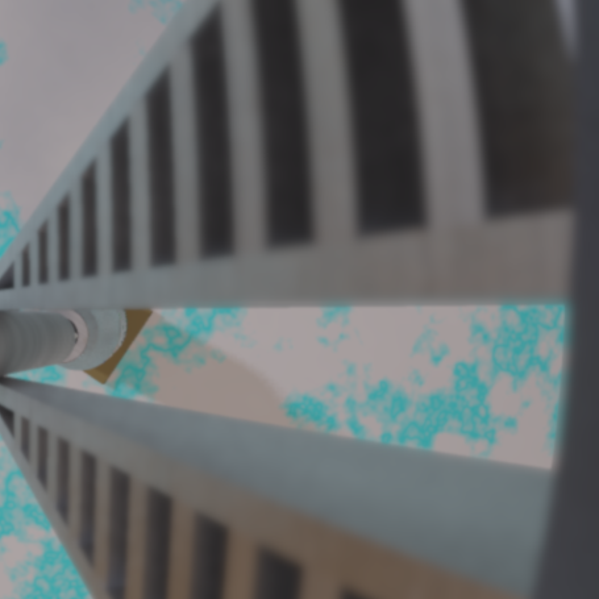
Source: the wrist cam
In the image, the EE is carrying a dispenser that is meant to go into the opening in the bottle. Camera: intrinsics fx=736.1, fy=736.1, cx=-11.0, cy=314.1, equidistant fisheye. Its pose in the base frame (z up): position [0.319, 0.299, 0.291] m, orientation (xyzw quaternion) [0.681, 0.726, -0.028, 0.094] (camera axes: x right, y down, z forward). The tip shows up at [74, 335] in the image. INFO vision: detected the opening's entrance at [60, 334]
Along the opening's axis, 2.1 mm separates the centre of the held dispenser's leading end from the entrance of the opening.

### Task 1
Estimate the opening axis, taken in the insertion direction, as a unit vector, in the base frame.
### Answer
[0.05, 0.08, -1.00]
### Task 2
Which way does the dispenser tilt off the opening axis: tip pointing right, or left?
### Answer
Right
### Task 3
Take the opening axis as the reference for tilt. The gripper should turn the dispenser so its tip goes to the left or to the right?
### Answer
So the tip goes to the left.
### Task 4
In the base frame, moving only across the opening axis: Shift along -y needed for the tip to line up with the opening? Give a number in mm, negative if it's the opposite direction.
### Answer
4.0
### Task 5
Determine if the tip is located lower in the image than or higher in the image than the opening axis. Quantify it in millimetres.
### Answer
0.0 mm
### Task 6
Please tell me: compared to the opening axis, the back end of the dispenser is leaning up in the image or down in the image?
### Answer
Up
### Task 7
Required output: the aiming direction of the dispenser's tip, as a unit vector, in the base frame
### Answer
[0.07, 0.22, -0.97]
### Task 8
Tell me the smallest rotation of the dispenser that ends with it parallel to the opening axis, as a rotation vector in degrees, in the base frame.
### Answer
[-8, 1, 0]
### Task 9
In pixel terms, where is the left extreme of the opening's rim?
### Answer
[42, 334]
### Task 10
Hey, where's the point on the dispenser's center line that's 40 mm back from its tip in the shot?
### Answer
[20, 341]
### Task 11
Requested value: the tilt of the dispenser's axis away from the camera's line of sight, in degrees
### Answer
16.2°
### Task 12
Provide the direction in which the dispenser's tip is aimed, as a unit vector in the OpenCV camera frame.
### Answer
[0.39, 0.00, 0.92]
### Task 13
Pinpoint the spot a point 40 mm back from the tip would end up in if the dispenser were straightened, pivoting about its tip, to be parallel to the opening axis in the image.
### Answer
[46, 348]
